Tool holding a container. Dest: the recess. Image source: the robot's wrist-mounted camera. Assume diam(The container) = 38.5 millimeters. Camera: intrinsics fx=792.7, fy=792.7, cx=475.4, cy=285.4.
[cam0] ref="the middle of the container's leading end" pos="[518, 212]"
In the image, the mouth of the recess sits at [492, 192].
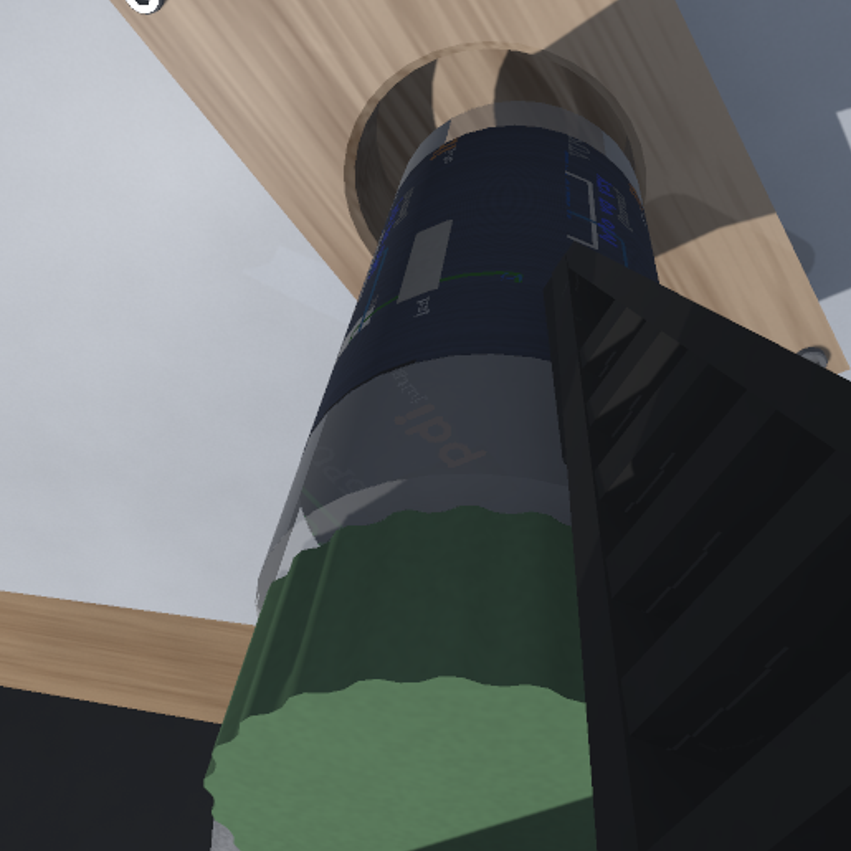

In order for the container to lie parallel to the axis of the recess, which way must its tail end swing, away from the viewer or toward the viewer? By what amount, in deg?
0°

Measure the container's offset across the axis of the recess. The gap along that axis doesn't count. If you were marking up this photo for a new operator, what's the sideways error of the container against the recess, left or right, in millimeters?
Right, 4.4 mm

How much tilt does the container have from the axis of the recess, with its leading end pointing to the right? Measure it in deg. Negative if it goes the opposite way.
0

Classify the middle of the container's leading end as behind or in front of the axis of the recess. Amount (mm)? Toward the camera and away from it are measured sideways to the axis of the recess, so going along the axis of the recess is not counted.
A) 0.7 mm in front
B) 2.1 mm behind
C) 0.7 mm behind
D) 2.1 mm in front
B

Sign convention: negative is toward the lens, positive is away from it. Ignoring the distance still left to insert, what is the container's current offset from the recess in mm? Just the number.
2.1
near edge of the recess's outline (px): [505, 52]
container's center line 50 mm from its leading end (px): [502, 431]
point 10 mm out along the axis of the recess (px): [488, 222]
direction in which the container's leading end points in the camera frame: [0.08, -0.55, 0.83]
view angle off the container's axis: 28°
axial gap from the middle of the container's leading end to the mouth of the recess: 1.8 mm
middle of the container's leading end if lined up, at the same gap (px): [492, 197]
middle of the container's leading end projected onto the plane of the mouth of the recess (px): [519, 207]
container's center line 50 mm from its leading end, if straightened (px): [502, 431]
